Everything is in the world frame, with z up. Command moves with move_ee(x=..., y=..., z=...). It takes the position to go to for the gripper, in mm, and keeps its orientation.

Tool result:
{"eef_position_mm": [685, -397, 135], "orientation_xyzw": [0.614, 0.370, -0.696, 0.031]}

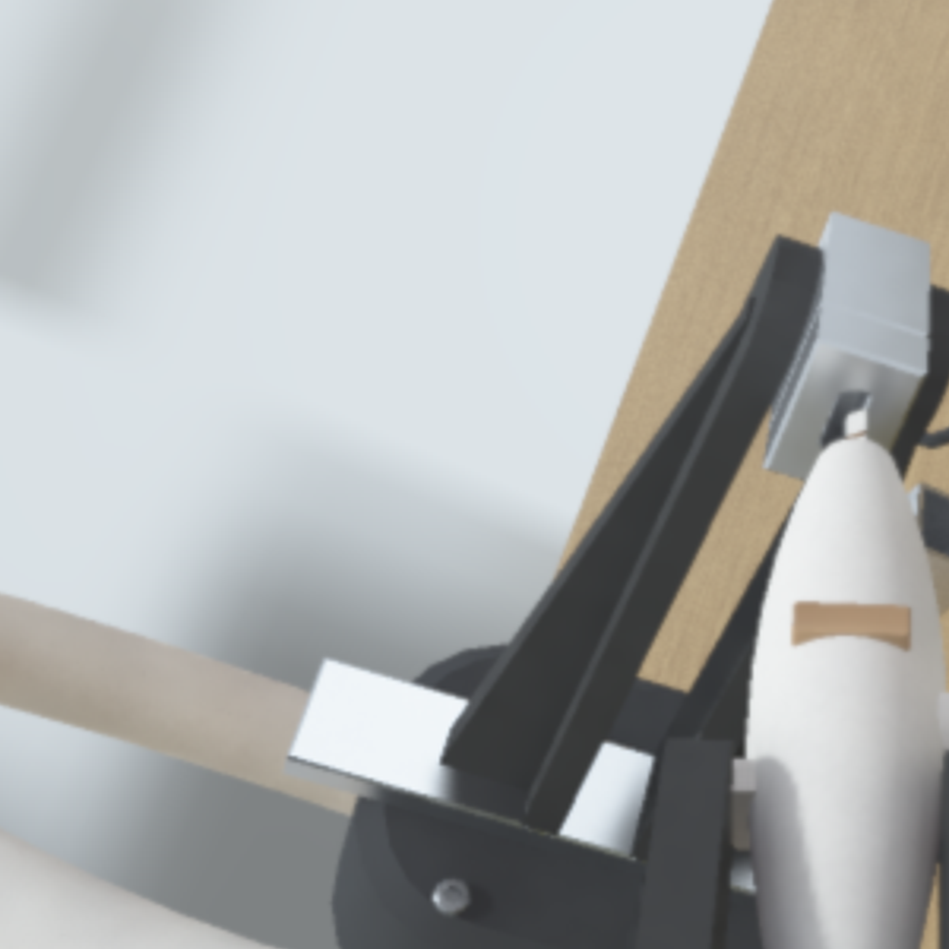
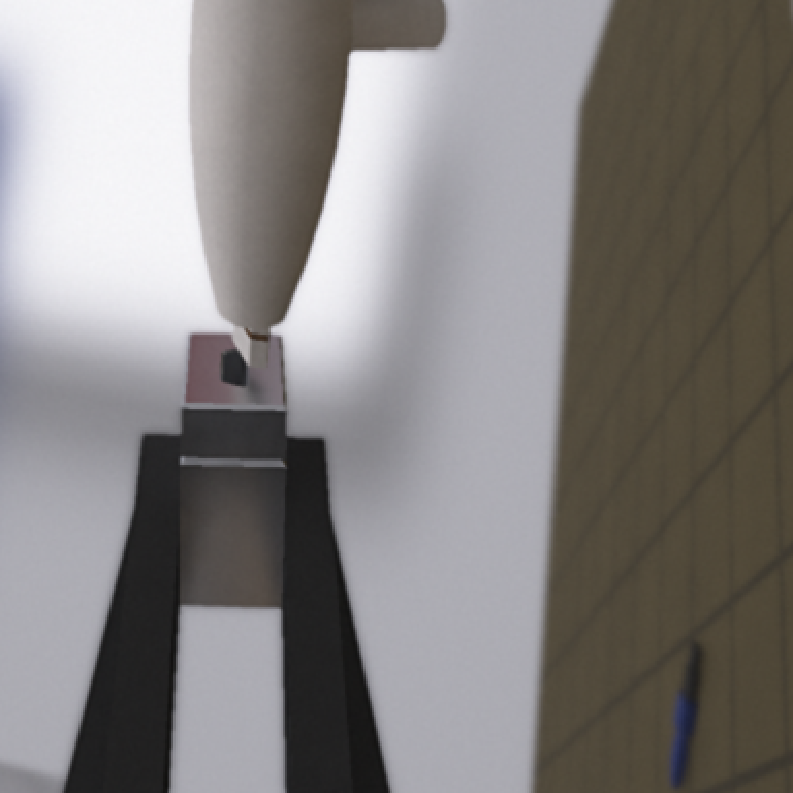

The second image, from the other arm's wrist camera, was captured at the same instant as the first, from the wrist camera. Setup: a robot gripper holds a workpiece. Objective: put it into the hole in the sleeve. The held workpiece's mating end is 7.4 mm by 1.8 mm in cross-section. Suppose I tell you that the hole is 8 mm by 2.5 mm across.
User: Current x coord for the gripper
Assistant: 685
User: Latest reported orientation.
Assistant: [0.614, 0.370, -0.696, 0.031]
